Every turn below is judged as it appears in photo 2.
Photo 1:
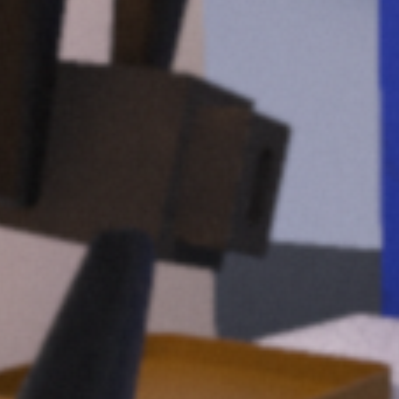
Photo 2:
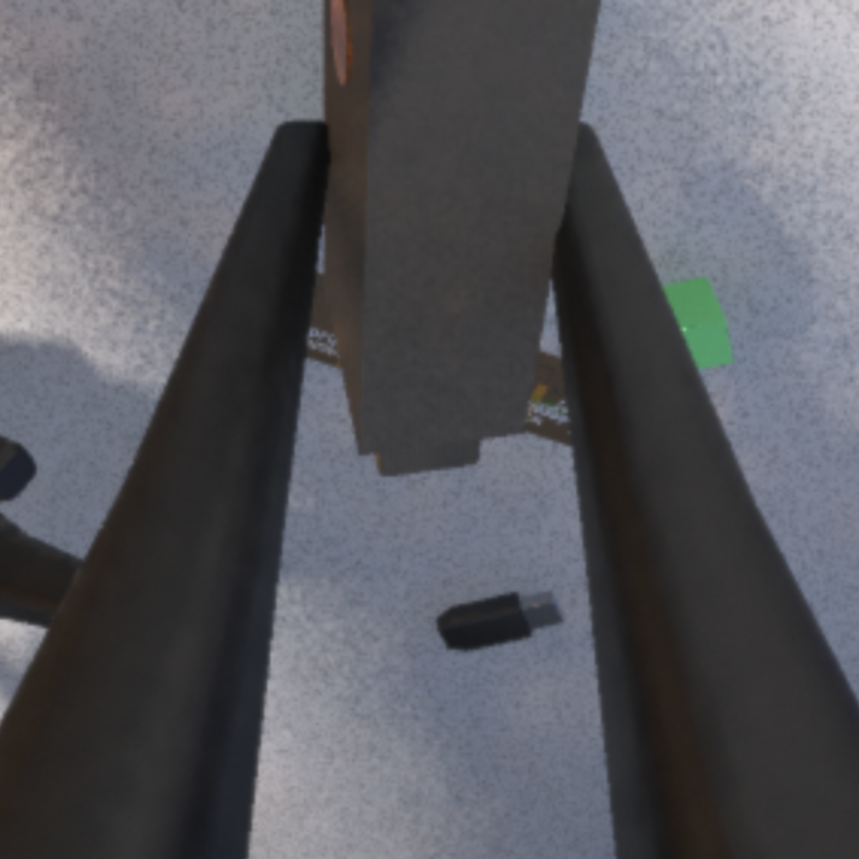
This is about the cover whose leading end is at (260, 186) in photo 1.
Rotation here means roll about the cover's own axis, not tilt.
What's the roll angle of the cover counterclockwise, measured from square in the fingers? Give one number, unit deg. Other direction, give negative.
13.5
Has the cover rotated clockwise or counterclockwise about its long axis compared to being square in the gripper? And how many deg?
13.5° counterclockwise
